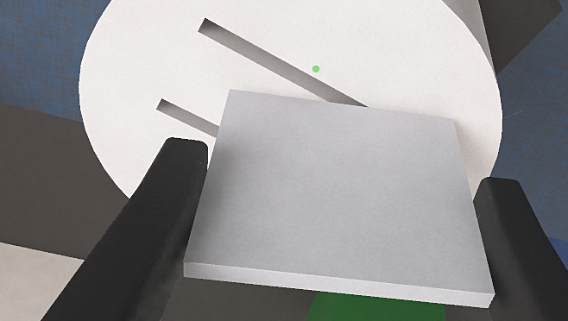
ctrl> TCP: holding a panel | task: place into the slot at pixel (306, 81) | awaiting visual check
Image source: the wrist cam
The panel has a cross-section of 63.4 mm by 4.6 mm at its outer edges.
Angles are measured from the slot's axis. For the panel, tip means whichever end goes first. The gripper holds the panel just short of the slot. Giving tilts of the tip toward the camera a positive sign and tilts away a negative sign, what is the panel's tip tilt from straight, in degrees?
-4°

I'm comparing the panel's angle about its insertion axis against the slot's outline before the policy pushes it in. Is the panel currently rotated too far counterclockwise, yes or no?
Yes.

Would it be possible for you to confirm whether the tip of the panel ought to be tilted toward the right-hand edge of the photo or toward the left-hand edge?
It ought to be tilted toward the right-hand edge.

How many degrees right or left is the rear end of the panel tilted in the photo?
2° right.

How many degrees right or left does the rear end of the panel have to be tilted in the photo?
2° left.

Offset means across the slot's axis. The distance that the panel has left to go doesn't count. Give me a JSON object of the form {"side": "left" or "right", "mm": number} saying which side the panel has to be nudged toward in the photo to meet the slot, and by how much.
{"side": "left", "mm": 11}

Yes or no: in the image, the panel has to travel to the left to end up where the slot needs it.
Yes

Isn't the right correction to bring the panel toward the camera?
Yes
